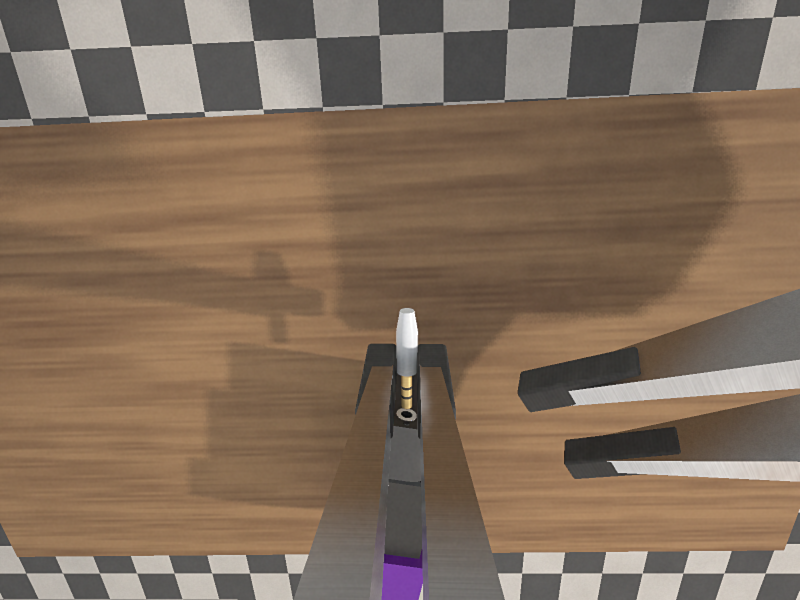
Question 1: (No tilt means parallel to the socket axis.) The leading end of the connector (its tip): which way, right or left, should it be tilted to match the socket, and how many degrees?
Left, 9°
